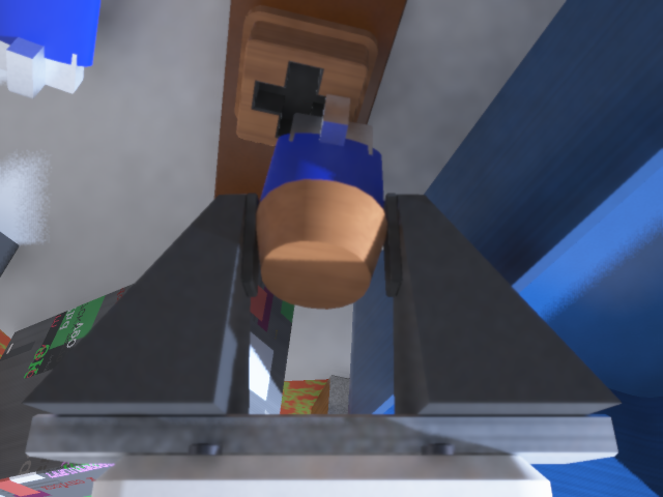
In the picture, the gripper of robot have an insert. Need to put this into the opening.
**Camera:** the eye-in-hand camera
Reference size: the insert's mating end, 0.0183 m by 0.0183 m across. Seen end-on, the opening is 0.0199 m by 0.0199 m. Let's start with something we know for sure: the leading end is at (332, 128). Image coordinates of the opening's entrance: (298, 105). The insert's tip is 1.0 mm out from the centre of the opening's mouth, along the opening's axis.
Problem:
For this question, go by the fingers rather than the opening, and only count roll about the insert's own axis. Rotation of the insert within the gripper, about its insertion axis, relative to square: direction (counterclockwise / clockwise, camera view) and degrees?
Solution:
clockwise, 8°
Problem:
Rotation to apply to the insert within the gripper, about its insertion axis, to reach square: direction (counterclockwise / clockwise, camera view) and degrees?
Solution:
counterclockwise, 8°
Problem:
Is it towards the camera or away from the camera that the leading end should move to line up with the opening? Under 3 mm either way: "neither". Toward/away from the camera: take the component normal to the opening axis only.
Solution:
Towards
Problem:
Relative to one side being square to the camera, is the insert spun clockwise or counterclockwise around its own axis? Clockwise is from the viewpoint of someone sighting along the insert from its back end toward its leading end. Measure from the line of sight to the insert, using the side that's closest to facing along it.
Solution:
Clockwise
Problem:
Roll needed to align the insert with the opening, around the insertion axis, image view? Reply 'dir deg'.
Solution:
cw 3
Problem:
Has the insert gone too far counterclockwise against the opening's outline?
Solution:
Yes
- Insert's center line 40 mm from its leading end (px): (317, 256)
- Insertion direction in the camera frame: [0.08, -0.73, 0.68]
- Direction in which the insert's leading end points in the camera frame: [0.08, -0.73, 0.68]
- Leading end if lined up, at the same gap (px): (297, 107)
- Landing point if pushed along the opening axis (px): (332, 125)
